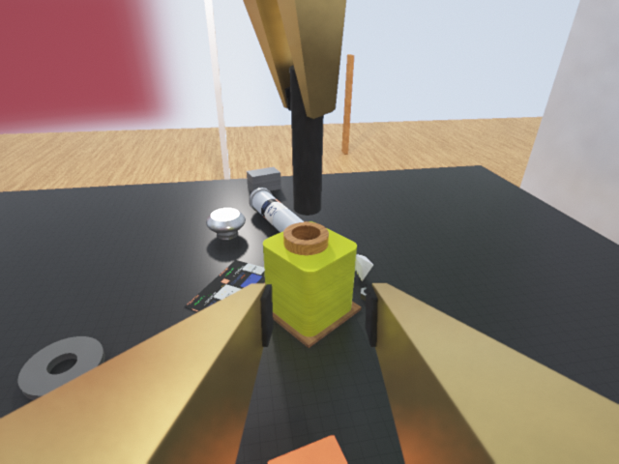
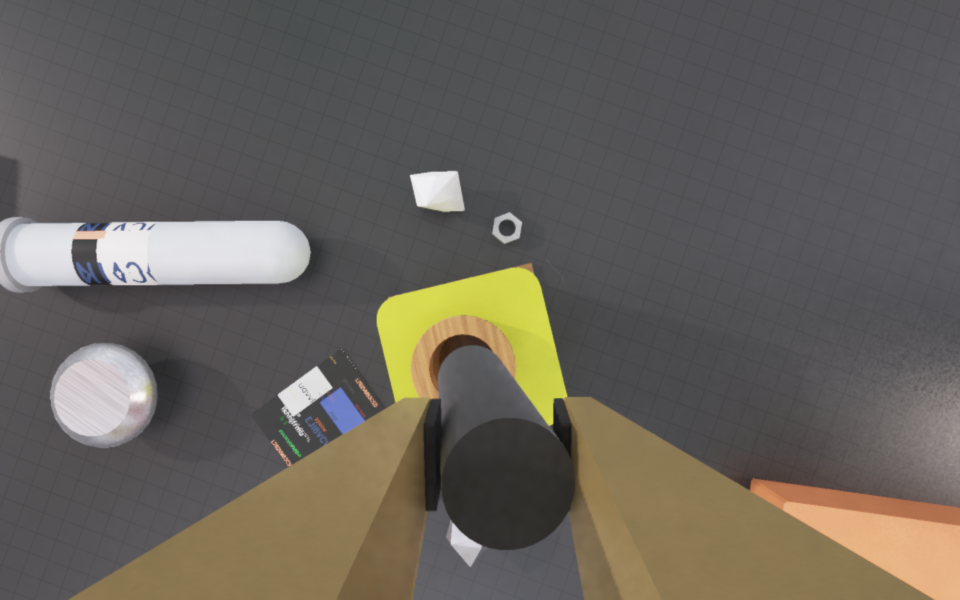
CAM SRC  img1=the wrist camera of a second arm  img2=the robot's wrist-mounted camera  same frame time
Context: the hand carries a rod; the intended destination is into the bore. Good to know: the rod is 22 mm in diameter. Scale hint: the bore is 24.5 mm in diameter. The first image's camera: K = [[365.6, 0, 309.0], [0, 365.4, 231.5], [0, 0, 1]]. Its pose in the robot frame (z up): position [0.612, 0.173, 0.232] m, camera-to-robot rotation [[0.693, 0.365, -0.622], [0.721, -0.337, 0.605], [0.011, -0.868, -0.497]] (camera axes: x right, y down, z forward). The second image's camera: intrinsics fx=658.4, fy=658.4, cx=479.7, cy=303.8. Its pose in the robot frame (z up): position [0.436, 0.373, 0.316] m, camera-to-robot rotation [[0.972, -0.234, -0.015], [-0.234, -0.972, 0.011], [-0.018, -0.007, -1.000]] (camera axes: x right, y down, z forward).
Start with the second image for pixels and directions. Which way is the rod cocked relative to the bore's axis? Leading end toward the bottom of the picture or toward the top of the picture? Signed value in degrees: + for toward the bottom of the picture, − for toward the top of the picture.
-3
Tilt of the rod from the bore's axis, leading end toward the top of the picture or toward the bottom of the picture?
up
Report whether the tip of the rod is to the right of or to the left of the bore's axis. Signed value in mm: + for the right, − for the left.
4
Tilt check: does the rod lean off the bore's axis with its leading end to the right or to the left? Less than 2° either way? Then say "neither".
left
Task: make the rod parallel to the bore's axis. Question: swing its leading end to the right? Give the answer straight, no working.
yes
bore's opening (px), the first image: [306, 232]
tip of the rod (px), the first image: [307, 207]
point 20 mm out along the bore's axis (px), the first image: [306, 210]
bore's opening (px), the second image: [463, 368]
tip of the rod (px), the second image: [472, 379]
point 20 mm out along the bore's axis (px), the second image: [460, 373]
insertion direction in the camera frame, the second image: [0.02, 0.01, 1.00]
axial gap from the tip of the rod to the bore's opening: 25 mm
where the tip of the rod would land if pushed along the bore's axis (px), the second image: [474, 372]
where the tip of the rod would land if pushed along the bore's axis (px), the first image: [307, 235]
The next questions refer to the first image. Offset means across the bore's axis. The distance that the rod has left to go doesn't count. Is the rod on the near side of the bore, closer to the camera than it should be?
Yes
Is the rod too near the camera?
Yes
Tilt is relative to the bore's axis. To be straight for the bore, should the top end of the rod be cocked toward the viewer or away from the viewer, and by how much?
Away from the viewer, 6°
